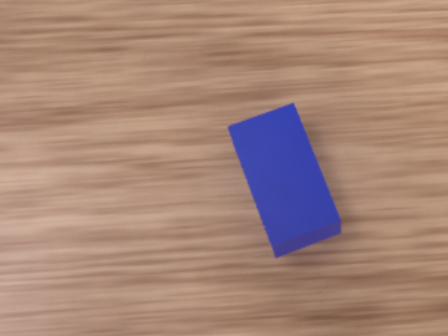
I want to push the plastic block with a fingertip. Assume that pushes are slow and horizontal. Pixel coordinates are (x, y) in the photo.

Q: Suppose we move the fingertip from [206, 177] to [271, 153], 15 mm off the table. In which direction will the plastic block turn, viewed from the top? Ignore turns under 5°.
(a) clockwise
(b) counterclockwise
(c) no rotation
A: a
